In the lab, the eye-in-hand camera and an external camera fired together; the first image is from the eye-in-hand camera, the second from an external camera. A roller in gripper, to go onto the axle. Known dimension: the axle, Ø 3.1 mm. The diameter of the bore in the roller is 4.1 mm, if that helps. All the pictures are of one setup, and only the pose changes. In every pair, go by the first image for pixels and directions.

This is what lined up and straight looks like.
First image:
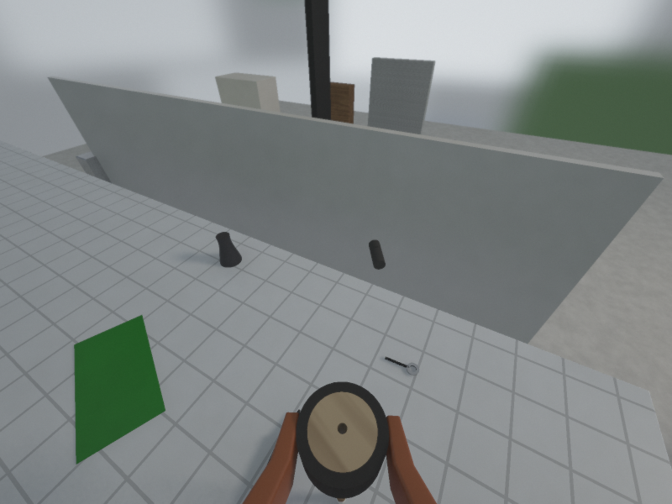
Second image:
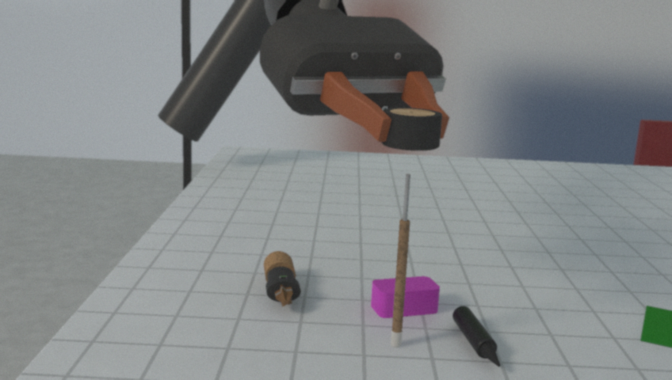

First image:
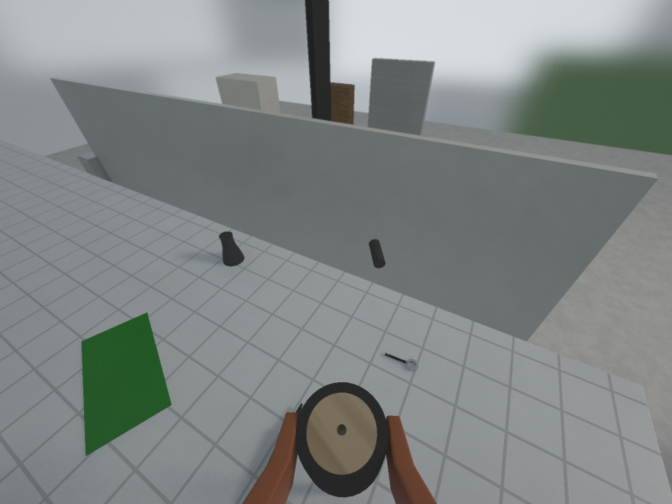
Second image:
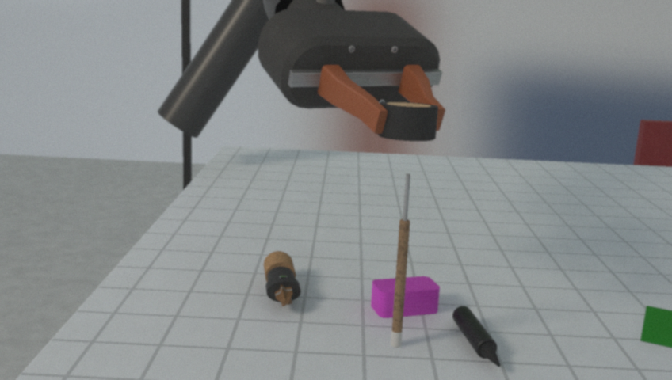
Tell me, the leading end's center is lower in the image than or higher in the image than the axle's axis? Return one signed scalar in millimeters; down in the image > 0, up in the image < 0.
6.2

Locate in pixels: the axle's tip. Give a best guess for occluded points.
[344, 442]

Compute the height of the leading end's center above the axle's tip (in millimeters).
23.4 mm
